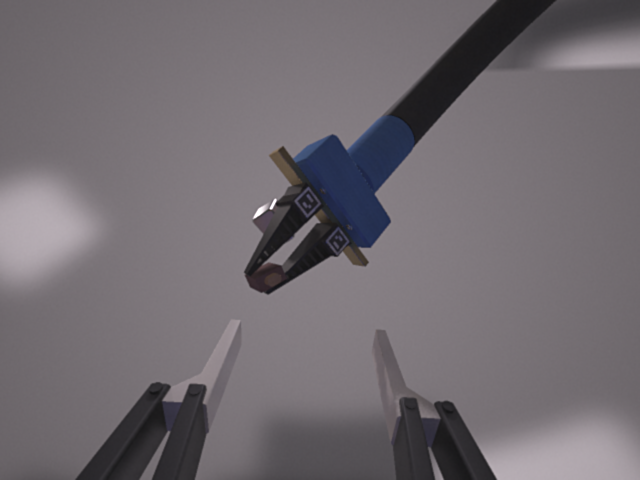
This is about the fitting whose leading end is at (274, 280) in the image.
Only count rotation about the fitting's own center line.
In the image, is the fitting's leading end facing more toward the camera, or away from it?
Toward
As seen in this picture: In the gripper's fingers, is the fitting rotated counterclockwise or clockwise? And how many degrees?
Clockwise, 19°
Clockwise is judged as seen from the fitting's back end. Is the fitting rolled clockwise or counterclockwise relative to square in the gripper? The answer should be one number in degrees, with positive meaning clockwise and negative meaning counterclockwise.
-19
